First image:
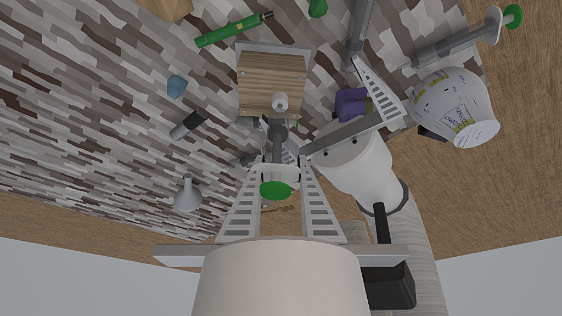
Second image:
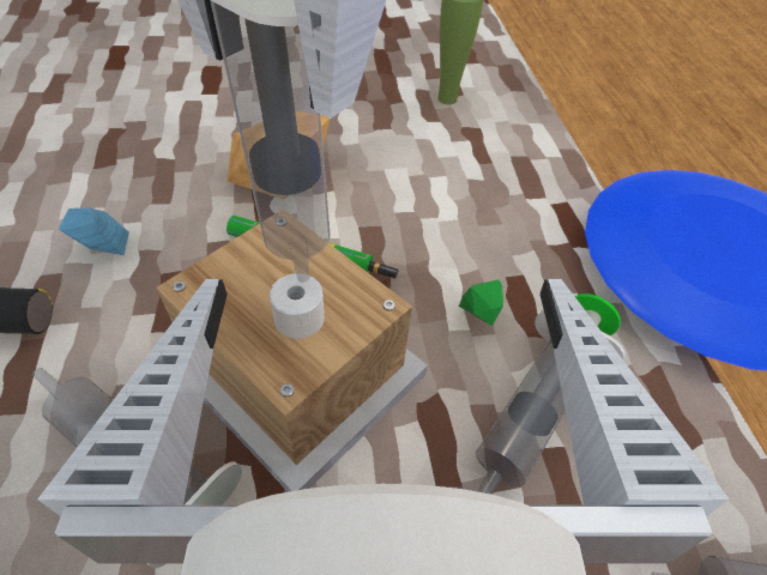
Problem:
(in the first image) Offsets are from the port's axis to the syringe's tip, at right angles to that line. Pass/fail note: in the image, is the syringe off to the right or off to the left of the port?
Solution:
Off to the left
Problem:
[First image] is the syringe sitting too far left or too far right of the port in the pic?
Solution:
too far left
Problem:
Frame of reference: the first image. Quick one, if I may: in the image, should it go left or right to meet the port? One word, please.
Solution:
right
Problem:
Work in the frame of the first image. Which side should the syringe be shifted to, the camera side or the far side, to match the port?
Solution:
The far side, 4 mm.
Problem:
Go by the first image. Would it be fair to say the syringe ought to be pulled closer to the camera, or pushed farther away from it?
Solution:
pushed
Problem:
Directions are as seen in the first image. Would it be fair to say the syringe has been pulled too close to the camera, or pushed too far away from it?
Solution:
pulled
